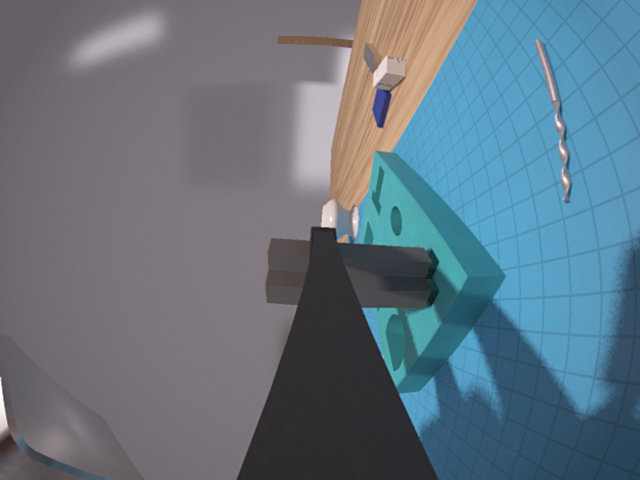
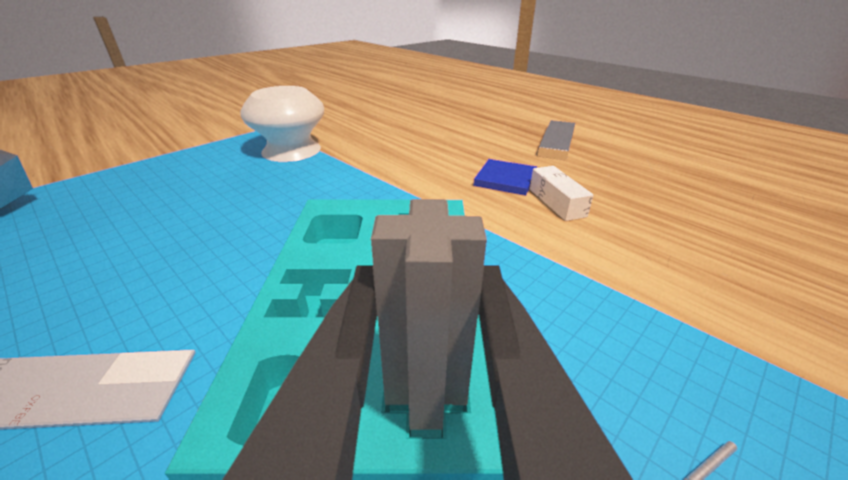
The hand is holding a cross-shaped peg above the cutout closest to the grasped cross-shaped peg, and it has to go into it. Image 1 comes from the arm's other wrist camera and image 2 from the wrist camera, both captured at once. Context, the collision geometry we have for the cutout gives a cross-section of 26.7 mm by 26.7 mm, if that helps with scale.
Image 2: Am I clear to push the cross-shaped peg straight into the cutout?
Yes. It's lined up and straight, so slide it straight in.
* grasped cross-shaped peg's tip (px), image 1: (419, 278)
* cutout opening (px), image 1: (423, 278)
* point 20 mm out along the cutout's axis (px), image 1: (381, 277)
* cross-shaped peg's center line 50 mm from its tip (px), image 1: (305, 273)
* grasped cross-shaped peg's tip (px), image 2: (426, 392)
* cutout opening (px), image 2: (426, 395)
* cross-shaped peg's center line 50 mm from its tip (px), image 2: (428, 274)
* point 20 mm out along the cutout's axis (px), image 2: (426, 356)
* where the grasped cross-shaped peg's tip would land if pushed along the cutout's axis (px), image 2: (426, 395)
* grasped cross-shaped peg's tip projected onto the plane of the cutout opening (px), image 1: (423, 278)

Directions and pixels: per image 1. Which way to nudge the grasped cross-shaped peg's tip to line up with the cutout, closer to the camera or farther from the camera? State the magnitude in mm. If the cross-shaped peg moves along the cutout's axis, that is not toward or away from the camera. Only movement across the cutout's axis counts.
farther, 0.1 mm

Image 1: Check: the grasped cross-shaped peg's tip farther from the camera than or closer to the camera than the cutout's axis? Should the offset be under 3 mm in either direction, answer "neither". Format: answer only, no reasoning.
neither
